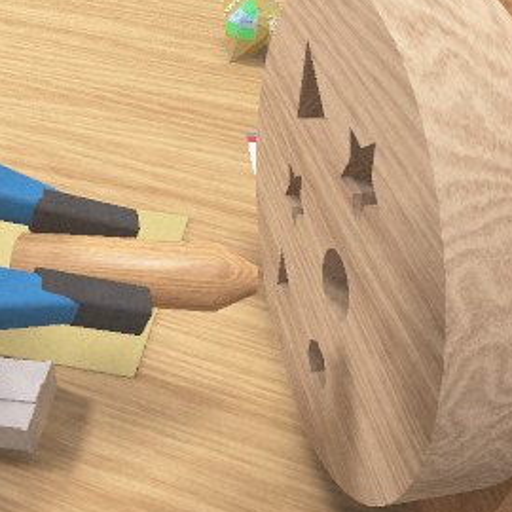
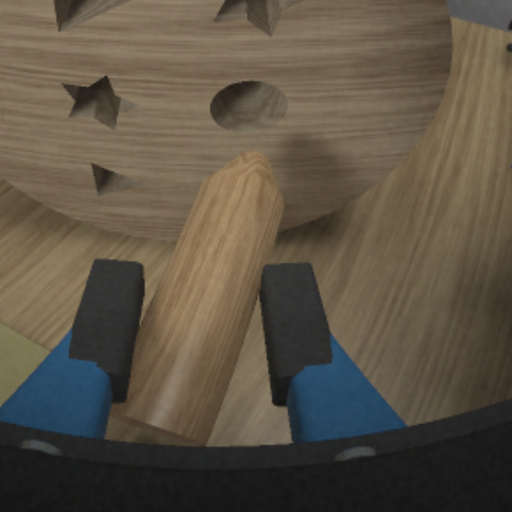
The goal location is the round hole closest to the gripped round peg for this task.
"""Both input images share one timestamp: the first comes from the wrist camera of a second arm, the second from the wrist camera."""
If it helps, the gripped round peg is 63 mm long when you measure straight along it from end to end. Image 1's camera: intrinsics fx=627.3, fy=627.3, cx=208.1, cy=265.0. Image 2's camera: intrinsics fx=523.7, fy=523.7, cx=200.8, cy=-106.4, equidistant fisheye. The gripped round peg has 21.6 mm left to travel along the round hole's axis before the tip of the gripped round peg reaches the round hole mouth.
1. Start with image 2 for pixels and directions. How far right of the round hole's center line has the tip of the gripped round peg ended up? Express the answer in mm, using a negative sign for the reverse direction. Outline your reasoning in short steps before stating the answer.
Tip at (254, 160), round hole at (249, 108)
Gap along the axis ≈ 21.6 mm
Pushed straight in, it lands at (249, 94)
Its miss has a component of 1.7 px right
Scale that way ≈ 3.92 px/mm
Offset = 1.7 / 3.92 = 0.4 mm
So: 0.4
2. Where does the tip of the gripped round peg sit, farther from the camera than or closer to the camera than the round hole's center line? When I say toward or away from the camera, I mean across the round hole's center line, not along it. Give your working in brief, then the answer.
Image 2: tip at (254, 160), round hole at (249, 108)
Image 1: tip at (257, 280), round hole at (334, 285)
Let g be the gap along the axis, d the offset away from image 2's camera, and s the offset to the right in image 2
s ≈ 0.4 mm
In image 2 it looks 12.0 mm out along the axis: 0.72 g + 0.69 d = 12.0
In image 1 it looks -3.6 mm across the axis (down is positive): 0.75 d + 0.66 s = -3.6
Solving: g = 21.6 mm, d = -5.2 mm
So: closer
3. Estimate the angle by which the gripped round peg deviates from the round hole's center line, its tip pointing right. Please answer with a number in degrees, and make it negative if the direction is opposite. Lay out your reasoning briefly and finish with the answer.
Tip at (254, 160)
50 mm back along its center line: (178, 367)
If it were straight, that would be at (267, 375)
The difference has a component of 89.3 px left
At about 6.06 px/mm, that's 89.3 / 6.06 = 14.7 mm
Its rear end leans asin(14.7 / 50) = 17° that way, so its tip points right
So: 17
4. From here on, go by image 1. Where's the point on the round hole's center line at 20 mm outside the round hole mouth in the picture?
(262, 294)
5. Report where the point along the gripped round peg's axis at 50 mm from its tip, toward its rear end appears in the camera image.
(70, 268)
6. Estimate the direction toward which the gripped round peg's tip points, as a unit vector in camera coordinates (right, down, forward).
[0.99, 0.06, -0.10]
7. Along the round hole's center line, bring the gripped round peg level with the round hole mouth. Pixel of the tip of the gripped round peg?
(337, 270)
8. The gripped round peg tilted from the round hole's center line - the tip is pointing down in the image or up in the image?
down
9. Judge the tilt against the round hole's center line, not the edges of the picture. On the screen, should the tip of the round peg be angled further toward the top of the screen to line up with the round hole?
Yes
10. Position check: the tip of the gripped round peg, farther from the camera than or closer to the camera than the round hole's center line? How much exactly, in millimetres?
closer, 3.7 mm
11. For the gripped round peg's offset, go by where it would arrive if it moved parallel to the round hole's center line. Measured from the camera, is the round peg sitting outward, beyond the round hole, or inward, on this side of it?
Inward
